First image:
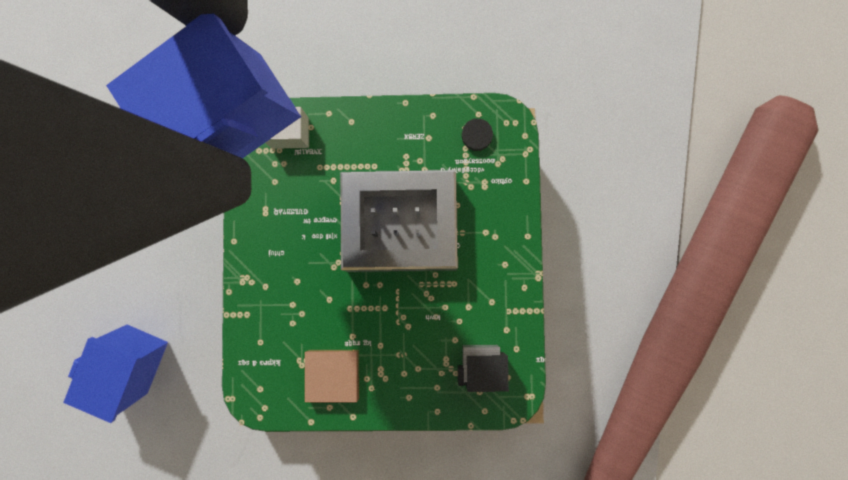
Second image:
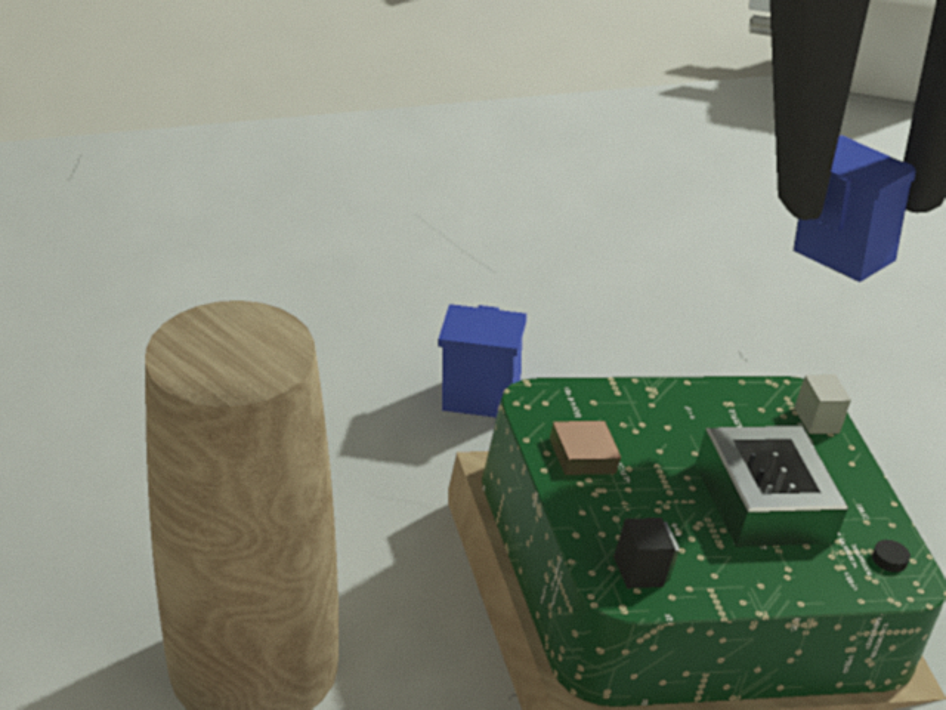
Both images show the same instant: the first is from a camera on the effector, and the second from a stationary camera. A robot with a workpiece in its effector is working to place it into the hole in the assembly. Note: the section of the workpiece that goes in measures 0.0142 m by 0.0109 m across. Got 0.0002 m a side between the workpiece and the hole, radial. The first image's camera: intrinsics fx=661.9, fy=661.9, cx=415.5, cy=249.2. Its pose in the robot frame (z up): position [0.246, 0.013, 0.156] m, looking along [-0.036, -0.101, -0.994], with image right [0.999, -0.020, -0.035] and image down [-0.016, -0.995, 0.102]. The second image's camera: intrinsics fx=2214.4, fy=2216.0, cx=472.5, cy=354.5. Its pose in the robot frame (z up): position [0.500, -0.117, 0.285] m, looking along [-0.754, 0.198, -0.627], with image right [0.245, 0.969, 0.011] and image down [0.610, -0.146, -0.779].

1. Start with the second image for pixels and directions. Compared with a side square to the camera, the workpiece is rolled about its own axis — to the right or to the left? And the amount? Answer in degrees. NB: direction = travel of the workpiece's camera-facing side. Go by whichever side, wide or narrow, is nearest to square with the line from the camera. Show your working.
Across its leading end, its midline runs from (810, 241) to (878, 273)
Square to the camera, that would run from (803, 250) to (885, 263)
So it's rolled about 30° to the left
Answer: Left, 30°

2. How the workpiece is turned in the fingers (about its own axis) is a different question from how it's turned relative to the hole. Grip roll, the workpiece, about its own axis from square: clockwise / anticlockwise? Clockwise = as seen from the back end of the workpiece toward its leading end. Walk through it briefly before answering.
Across its leading end, its midline runs from (810, 241) to (878, 273)
Square in the fingers, that would run from (828, 236) to (860, 278)
So it's rolled about 32° anticlockwise
Answer: Anticlockwise

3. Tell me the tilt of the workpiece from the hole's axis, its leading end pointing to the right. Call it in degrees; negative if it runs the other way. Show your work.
Leading end at (844, 257)
10 mm back along its center line: (852, 206)
If it were straight, that would be at (860, 208)
The difference has a component of 8.2 px to the left
At about 5.95 px/mm, that's 8.2 / 5.95 = 1.4 mm
Its back end leans asin(1.4 / 10) = 8° that way, so its leading end points to the right
Answer: 8

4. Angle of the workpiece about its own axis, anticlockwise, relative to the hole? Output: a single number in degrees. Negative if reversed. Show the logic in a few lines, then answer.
Across its leading end, its midline runs from (810, 241) to (878, 273)
Matched to the hole, that would run from (828, 236) to (860, 278)
So it's rolled about 32° anticlockwise
Answer: 32

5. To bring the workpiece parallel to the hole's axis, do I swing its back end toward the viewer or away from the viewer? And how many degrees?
Toward, 1°

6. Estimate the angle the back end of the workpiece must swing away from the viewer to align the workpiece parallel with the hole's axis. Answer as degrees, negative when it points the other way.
-1

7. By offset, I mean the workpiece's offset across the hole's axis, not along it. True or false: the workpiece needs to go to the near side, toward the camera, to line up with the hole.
True

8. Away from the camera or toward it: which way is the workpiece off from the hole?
away
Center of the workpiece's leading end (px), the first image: (242, 113)
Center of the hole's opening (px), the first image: (398, 219)
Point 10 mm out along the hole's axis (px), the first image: (394, 212)
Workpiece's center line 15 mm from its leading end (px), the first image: (196, 93)
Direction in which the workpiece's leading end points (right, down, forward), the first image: [0.12, -0.03, 0.99]
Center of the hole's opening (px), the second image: (776, 466)
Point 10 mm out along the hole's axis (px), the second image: (792, 420)
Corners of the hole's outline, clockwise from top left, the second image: (732, 439), (791, 438), (821, 493), (761, 494)
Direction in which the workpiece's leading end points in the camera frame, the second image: [-0.06, 0.84, 0.55]
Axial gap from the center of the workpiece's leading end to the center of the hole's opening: 29.3 mm
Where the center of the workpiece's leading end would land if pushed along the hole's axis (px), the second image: (798, 390)
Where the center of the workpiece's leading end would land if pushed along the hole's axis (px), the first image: (288, 157)

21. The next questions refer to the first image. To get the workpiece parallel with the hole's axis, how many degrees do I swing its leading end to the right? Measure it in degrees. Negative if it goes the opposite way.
-5

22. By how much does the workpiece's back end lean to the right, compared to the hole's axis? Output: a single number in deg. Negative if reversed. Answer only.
-5

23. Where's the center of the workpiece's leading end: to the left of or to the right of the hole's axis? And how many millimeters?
Left, 20.8 mm
